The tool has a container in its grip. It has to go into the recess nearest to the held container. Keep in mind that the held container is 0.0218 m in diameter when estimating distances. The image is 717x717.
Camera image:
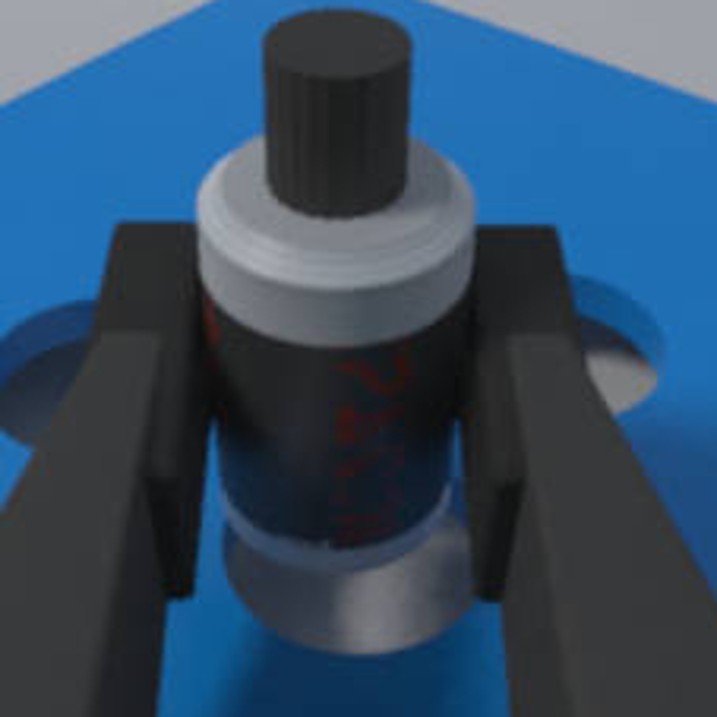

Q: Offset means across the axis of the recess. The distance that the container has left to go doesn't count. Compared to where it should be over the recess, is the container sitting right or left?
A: left
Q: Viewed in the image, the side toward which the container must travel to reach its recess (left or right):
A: Right
